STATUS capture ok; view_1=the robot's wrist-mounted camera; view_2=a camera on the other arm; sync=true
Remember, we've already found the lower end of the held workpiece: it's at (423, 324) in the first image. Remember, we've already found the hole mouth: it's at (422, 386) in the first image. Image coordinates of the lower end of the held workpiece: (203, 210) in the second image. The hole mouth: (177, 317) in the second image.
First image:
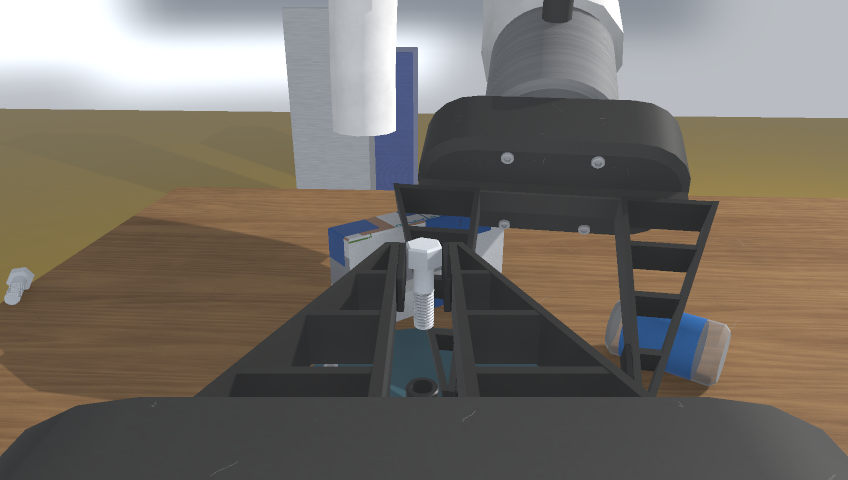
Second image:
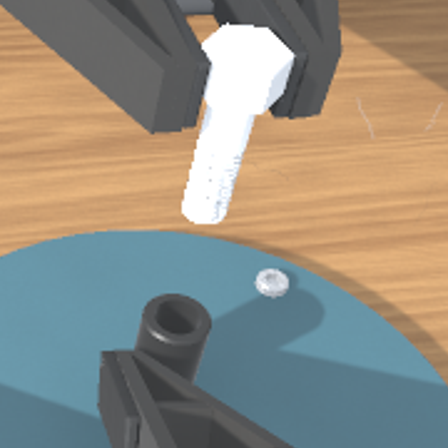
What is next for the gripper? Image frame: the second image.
It's lined up and straight, so guide it straight in.
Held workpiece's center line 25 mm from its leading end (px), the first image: (423, 245)
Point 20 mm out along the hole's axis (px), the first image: (422, 329)
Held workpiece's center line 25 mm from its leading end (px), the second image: (247, 50)
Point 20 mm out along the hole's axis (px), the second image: (204, 218)
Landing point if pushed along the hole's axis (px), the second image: (174, 317)
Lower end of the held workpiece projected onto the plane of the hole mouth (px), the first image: (423, 386)
